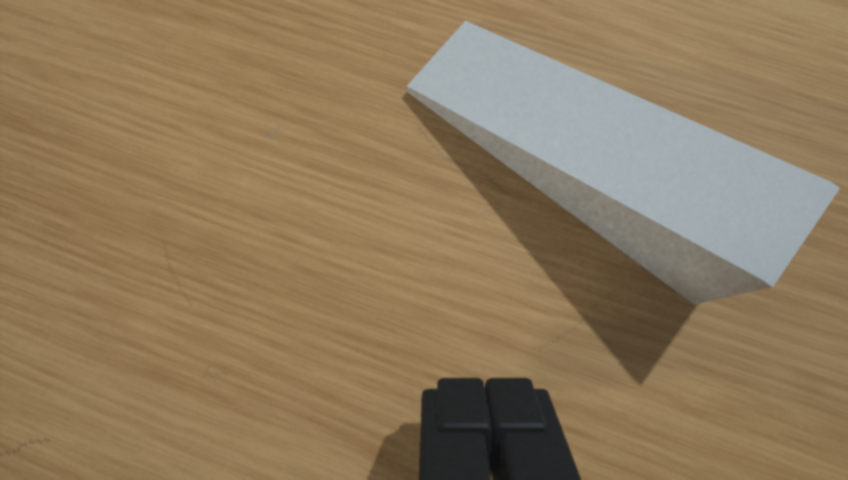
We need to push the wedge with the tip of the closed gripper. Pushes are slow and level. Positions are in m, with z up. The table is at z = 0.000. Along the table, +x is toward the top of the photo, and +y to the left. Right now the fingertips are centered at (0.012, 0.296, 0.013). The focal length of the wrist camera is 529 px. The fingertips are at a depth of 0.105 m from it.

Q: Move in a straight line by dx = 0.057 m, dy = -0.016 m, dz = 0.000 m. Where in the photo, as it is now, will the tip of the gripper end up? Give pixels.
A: (550, 135)

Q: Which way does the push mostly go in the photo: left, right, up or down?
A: up

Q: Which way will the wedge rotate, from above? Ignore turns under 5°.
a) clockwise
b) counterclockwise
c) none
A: a
